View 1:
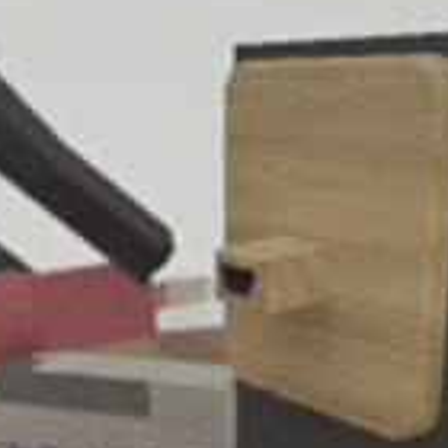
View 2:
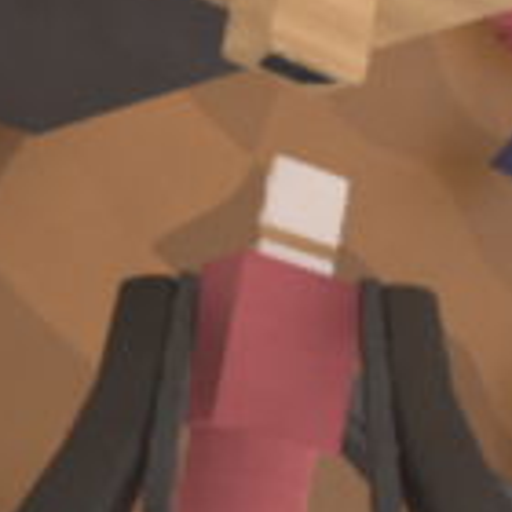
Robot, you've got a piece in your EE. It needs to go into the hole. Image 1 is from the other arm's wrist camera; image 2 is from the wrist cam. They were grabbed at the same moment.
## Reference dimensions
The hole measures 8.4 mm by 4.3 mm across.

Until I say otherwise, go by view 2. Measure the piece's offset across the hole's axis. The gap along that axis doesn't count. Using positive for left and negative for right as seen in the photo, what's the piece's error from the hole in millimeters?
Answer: -2.8 mm

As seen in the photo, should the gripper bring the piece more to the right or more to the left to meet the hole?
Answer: It should bring it more to the left.

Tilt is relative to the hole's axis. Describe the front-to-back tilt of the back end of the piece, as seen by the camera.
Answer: Leaning toward the camera

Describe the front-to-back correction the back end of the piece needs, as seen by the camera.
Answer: Leaning away from the camera

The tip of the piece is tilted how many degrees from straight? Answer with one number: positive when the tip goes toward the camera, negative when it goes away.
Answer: -2°

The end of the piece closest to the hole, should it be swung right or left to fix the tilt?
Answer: It should be swung left.

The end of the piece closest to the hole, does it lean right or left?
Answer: It leans right.

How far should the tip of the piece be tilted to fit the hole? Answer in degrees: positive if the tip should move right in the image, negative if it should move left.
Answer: -2°

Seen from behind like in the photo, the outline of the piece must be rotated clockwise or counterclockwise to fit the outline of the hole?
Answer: clockwise

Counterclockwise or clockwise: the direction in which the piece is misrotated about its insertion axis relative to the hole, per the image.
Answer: counterclockwise
